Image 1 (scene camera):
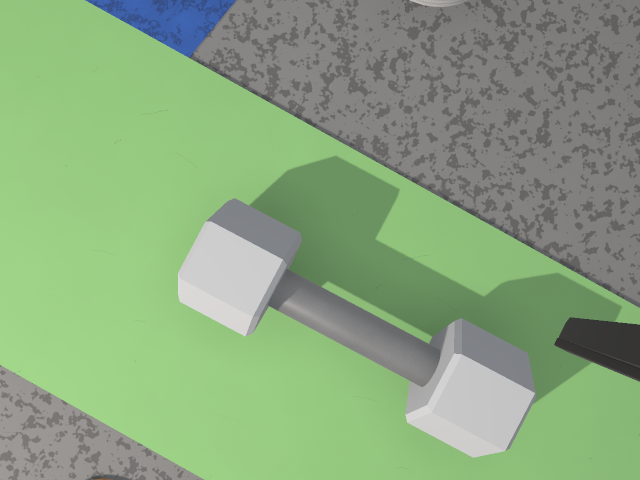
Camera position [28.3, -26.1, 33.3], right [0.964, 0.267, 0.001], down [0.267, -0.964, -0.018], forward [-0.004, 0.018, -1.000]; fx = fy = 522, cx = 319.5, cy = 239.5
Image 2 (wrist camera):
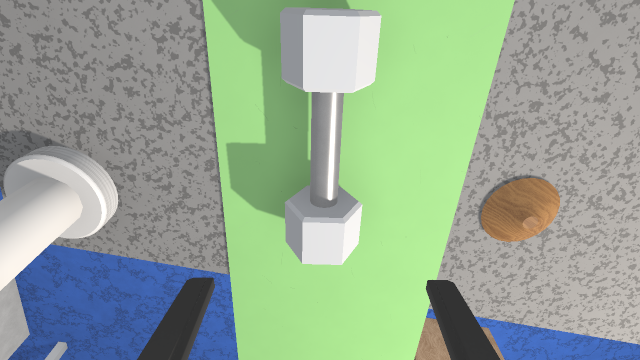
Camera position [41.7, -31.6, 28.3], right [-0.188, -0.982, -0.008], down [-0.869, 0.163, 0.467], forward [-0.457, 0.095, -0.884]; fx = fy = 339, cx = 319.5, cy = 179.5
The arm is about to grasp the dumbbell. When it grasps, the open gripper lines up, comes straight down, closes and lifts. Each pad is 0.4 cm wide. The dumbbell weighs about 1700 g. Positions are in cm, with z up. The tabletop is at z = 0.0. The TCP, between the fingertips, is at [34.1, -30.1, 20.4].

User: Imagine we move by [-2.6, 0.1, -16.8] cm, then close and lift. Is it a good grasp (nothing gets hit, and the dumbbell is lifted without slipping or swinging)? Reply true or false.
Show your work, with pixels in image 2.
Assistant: Open fingertips: [284, 149] and [368, 149]
Their height above the table: 3.6 cm
Way in: clear.
The fingers overlap it by 0.6 cm from their tips.
They meet a corner or a slope.
That's too steep for friction to hold.
Answer: false

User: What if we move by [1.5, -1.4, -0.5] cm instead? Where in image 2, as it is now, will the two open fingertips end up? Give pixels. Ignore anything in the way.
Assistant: [246, 225] and [465, 227]
